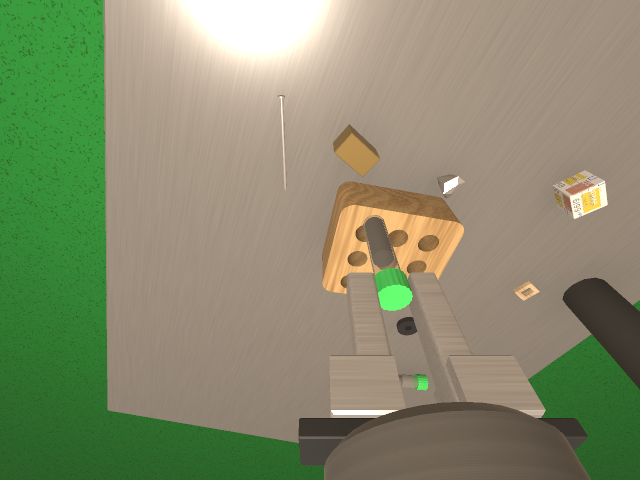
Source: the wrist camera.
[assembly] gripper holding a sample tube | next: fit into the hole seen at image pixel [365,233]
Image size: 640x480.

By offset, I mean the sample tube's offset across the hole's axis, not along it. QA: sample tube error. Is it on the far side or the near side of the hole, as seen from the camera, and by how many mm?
Near side, 11.5 mm
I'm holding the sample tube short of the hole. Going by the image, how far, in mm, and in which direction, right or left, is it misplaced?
7.0 mm, right
